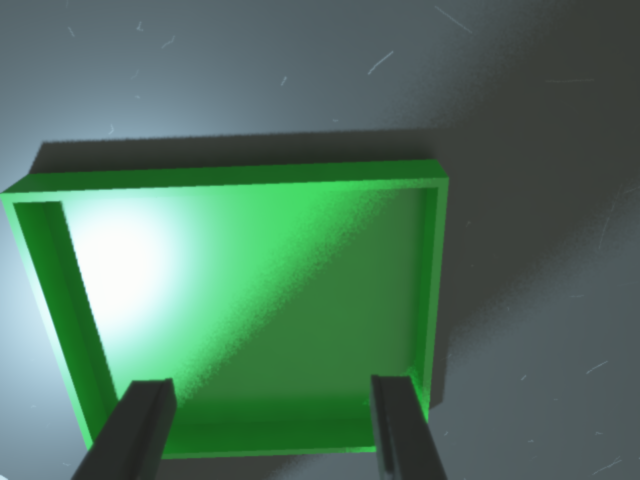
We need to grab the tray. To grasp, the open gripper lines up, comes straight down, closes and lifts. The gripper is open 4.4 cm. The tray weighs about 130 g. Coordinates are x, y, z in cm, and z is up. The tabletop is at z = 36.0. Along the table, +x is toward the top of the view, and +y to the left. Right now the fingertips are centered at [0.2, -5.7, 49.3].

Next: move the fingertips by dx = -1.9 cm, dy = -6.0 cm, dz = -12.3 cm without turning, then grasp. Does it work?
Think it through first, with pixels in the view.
Open fingertips: [375, 227] and [470, 225]
Their height above the table: 1.0 cm
Way in: clear.
The fingers overlap it by 1.3 cm from their tips.
Width at the pads: 0.4 cm
Once gripped, the pads press on it head-on.
Weight: about 130 g
Center of mass: [247, 319], 10.4 cm horizontally from the middle of where it's gripped
The pads can hold that.
Answer: Yes.
